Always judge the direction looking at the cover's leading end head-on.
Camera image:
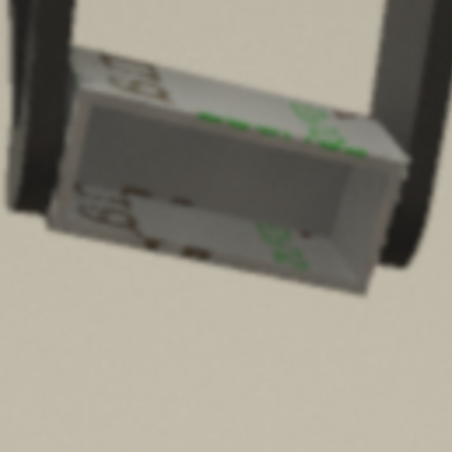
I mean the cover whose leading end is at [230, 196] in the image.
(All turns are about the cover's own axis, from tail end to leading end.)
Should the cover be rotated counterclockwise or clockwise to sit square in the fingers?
counterclockwise
